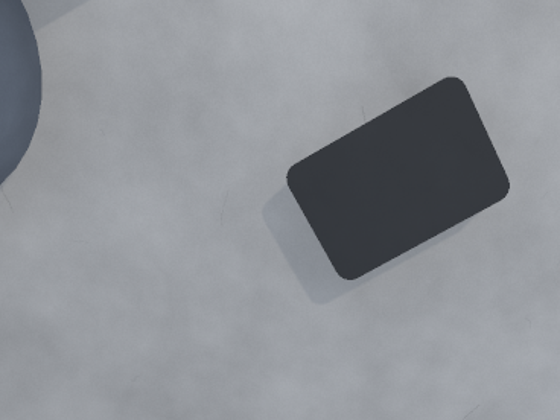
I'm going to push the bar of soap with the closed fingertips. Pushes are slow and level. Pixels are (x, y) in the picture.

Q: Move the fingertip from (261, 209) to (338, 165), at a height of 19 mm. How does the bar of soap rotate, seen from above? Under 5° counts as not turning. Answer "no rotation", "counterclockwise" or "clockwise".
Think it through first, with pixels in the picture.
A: In the picture, it goes mostly right.
The center of mass is at (397, 183).
The push's line passes above the center of mass.
Pushing right, above the center of mass, turns it clockwise.
Answer: clockwise
